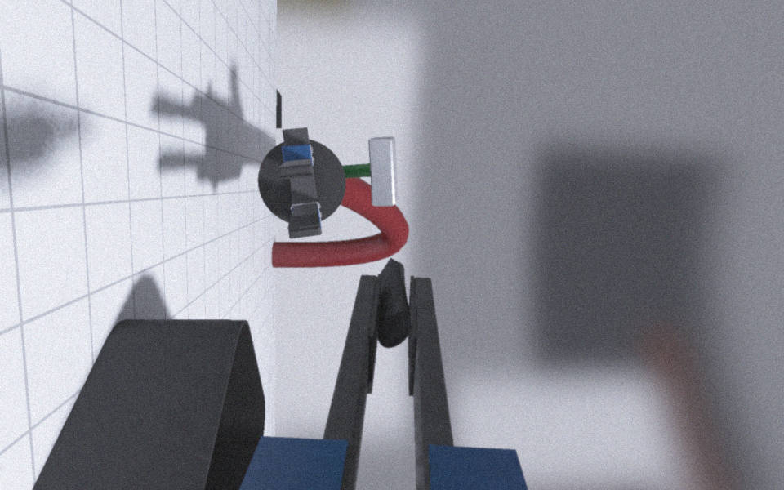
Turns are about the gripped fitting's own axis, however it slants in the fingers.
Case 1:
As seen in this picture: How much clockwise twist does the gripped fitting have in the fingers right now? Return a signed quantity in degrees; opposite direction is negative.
29
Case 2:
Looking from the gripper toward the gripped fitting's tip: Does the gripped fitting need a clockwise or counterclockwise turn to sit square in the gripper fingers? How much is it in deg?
counterclockwise, 29°
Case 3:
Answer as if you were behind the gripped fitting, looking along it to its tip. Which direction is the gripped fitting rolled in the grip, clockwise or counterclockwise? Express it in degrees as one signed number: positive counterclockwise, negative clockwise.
-29
